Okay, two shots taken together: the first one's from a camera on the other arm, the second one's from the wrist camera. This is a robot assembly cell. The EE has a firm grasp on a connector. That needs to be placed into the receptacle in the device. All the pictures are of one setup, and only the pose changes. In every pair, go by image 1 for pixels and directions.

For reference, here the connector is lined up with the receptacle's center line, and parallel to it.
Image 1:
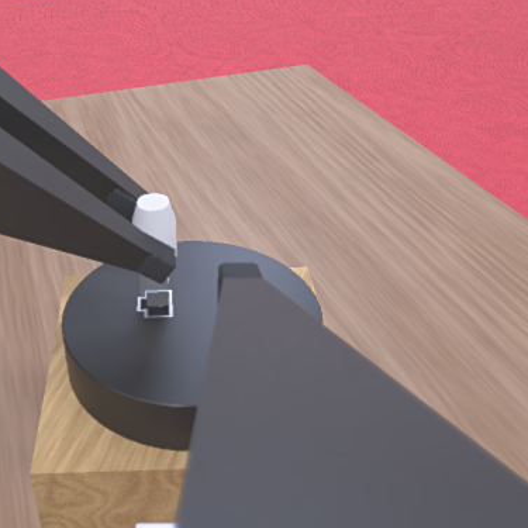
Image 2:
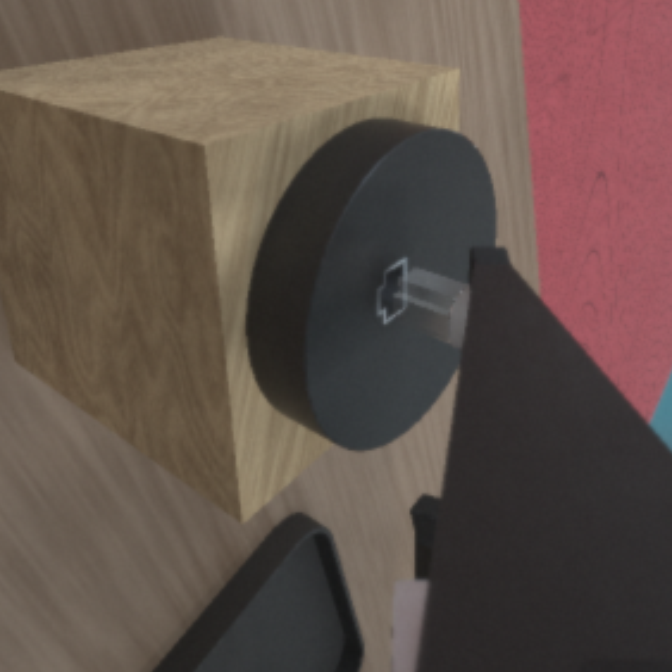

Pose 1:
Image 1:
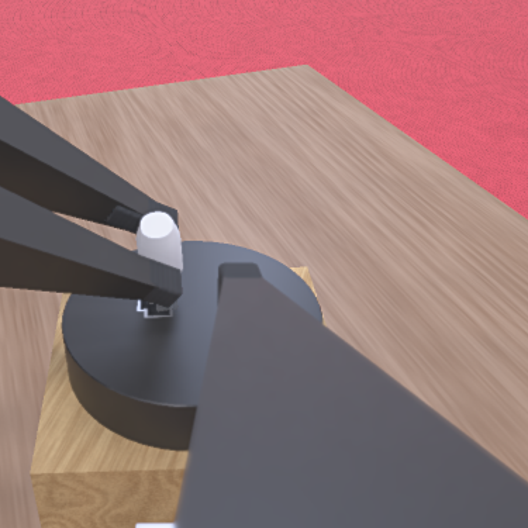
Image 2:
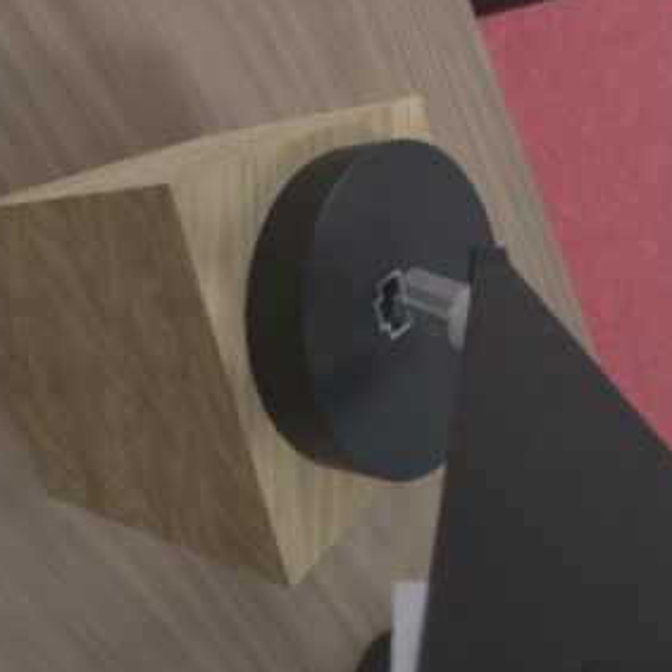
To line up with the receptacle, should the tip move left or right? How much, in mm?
left, 2.2 mm

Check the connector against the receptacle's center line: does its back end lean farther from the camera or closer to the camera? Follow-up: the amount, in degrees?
closer, 16.5°

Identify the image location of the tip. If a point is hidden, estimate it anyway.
(165, 295)
